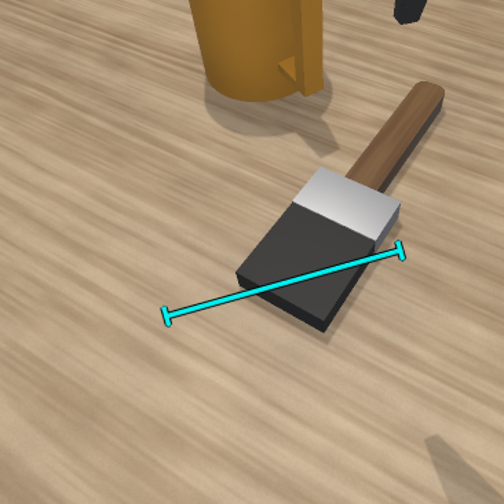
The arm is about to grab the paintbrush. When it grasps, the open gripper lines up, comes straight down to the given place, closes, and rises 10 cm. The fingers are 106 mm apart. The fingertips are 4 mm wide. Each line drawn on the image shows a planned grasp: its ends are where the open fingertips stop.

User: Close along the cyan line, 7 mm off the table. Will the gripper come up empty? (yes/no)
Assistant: yes
